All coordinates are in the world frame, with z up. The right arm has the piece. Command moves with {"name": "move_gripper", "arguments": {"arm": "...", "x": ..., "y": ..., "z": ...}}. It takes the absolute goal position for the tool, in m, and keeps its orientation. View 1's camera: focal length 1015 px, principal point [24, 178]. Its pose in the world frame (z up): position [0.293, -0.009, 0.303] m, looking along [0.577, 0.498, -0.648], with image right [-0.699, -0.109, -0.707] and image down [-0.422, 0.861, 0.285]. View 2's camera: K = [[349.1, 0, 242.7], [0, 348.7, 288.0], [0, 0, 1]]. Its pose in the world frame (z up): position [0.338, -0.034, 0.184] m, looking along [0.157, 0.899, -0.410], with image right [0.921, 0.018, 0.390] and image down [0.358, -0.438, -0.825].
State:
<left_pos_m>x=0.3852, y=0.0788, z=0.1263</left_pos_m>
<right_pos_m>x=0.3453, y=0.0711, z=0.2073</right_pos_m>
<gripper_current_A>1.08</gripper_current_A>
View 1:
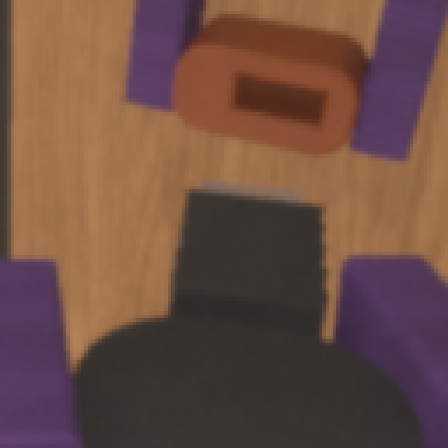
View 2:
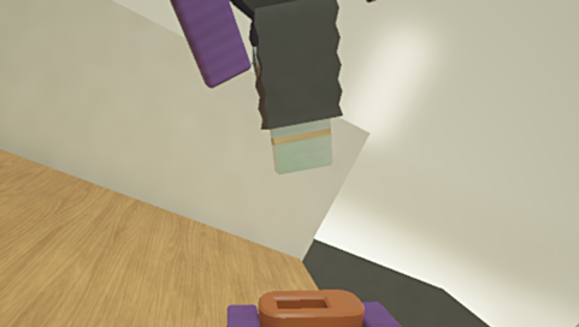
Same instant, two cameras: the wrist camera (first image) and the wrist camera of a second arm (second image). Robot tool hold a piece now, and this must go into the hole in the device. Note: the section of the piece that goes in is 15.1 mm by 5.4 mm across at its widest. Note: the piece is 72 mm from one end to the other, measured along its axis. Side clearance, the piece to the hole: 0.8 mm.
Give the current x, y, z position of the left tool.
x=0.3852, y=0.0788, z=0.1263
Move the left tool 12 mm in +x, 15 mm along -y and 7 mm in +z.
{"name": "move_gripper", "arguments": {"arm": "left", "x": 0.3972, "y": 0.0638, "z": 0.1333}}
